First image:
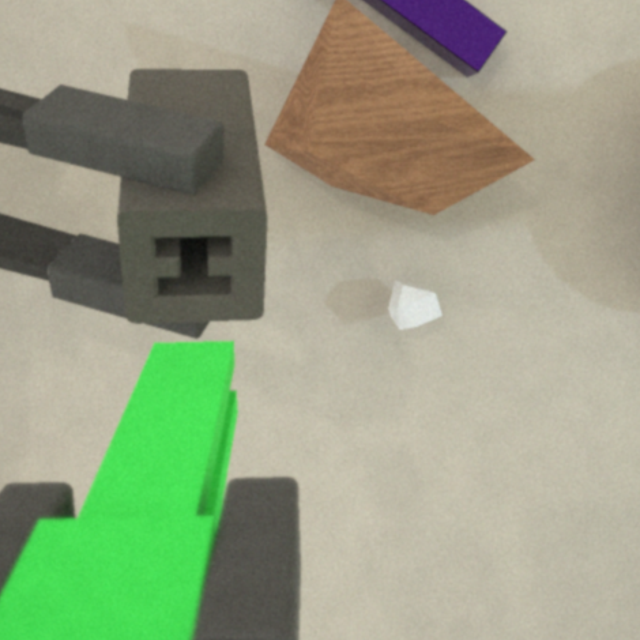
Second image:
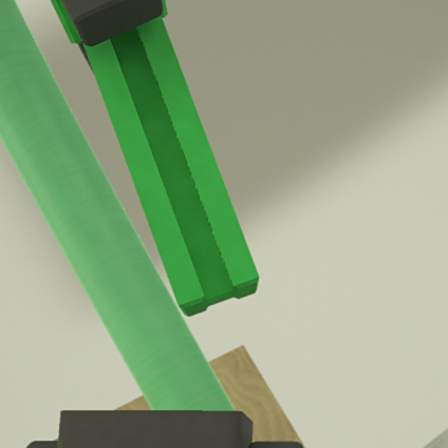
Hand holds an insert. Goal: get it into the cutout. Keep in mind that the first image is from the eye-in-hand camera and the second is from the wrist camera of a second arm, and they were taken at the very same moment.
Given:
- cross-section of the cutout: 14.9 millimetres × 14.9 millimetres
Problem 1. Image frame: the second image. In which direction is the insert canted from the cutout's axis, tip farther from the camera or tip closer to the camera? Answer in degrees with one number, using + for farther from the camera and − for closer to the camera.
5
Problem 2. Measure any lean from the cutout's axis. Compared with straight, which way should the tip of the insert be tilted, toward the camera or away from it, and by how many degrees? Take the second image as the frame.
Toward the camera, 5°
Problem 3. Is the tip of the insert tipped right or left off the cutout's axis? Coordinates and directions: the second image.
Right
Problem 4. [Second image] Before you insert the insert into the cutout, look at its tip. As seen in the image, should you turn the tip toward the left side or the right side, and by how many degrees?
The left side, 22 degrees
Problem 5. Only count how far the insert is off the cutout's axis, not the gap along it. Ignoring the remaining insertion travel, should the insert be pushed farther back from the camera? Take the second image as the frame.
Yes.
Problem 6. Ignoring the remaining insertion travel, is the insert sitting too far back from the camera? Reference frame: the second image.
No.
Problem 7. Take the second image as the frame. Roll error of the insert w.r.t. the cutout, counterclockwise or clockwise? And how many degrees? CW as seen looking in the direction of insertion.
Counterclockwise, 4 degrees
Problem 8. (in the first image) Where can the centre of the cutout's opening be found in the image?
(194, 269)
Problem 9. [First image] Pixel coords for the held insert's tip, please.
(197, 376)
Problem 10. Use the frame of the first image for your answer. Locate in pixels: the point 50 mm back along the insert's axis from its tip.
(150, 535)
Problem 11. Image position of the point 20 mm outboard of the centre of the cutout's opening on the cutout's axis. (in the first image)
(196, 338)
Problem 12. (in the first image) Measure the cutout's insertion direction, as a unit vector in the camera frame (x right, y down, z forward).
[-0.12, -0.64, 0.76]
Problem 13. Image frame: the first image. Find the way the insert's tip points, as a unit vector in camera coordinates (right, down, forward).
[0.00, -0.33, 0.95]
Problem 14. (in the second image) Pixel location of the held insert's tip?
(221, 300)
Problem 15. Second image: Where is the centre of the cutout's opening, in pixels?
(166, 417)
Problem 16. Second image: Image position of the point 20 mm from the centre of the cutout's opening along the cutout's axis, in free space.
(171, 305)
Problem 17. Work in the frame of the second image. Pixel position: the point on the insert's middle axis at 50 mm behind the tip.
(130, 52)
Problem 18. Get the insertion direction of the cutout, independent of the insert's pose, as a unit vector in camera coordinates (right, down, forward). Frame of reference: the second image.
[0.00, 0.97, -0.24]
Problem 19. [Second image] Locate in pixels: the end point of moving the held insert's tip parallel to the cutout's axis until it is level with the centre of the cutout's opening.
(217, 417)
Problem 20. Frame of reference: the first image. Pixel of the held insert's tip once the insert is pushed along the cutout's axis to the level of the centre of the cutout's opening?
(195, 303)
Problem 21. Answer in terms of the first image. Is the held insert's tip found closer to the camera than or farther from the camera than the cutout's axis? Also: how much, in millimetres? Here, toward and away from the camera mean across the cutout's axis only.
Farther, 8.9 mm
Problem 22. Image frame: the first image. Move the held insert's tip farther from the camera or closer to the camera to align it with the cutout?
Closer
